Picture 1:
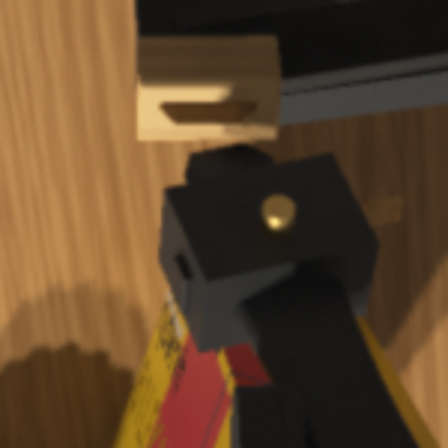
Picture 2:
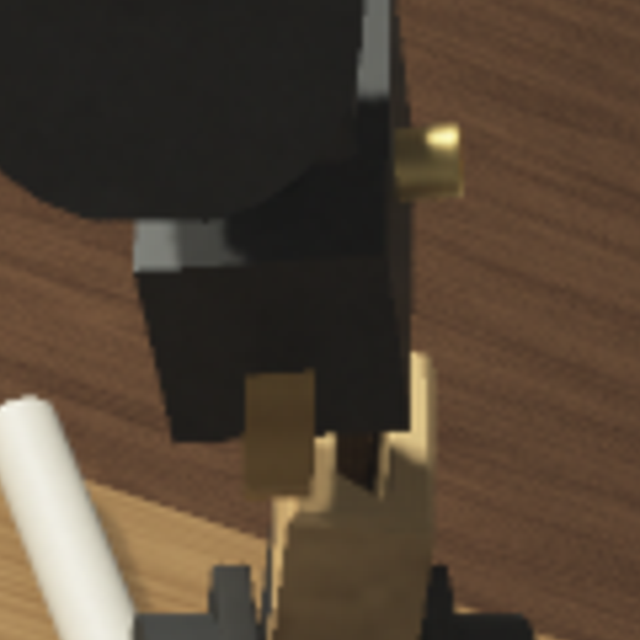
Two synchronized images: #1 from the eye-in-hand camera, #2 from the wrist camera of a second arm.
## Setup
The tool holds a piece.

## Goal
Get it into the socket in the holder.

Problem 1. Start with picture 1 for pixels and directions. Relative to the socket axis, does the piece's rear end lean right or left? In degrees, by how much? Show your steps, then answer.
Tip at (216, 151)
30 mm back along its center line: (343, 413)
If it were straight, that would be at (233, 373)
The difference has a component of 109.1 px right
At about 12.93 px/mm, that's 109.1 / 12.93 = 8.4 mm
Its rear end leans asin(8.4 / 30) = 16° that way, so its tip points left
So: right, 16 degrees
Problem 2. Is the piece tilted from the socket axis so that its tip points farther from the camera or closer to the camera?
closer
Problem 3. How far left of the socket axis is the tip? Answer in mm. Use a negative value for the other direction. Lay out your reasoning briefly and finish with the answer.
Tip at (216, 151), socket at (209, 113)
Gap along the axis ≈ 2.4 mm
Pushed straight in, it lands at (215, 135)
Its miss has a component of 5.1 px right
Scale that way ≈ 11.39 px/mm
Offset = 5.1 / 11.39 = 0.4 mm
So: -0.4
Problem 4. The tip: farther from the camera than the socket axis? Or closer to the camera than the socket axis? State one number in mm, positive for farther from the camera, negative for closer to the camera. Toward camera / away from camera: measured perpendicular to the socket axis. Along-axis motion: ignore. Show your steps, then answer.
Picture 1: tip at (216, 151), socket at (209, 113)
Picture 2: tip at (313, 387), socket at (363, 430)
Let g be the gap along the axis, d the offset away from picture 1's camera, and s the offset to the right in picture 1
s ≈ 0.4 mm
In picture 1 it looks 3.3 mm out along the axis: 0.55 g + 0.84 d = 3.3
In picture 2 it looks 1.5 mm out along the axis: 0.81 g - 0.1 d - 0.58 s = 1.5
Solving: g = 2.4 mm, d = 2.3 mm
So: 2.3
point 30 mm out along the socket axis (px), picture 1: (224, 329)
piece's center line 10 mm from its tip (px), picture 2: (286, 233)
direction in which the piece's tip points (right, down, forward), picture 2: [0.22, 0.54, 0.81]
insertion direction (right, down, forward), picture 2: [-0.01, 0.76, 0.65]
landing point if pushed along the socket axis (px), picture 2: (306, 434)
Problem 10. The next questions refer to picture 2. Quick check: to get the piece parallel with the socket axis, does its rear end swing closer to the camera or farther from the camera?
farther
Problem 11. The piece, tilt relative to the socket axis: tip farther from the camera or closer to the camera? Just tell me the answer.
farther
